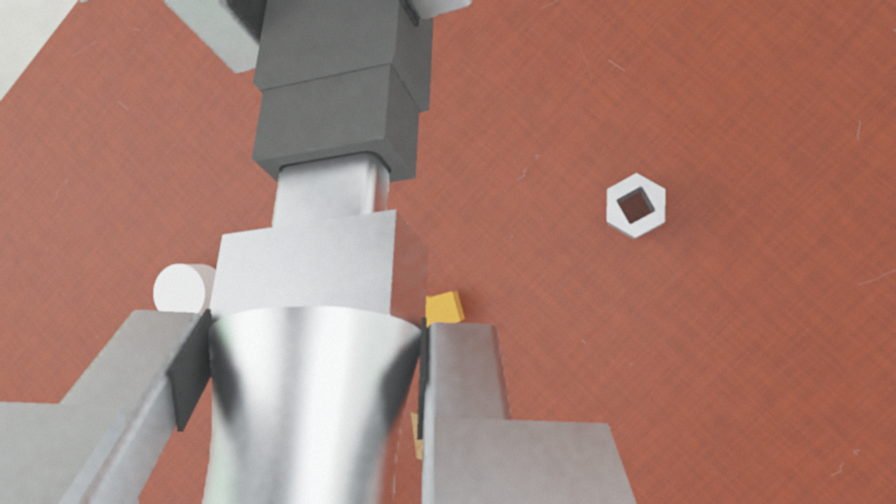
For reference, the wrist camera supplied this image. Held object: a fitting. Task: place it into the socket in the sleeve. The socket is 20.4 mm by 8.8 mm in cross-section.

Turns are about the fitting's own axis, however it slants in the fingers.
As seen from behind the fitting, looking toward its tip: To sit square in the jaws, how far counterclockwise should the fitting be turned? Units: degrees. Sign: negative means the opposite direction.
-22

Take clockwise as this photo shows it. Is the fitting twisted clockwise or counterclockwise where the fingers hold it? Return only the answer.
Counterclockwise

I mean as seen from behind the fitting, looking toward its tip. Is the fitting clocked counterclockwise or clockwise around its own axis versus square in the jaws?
Counterclockwise
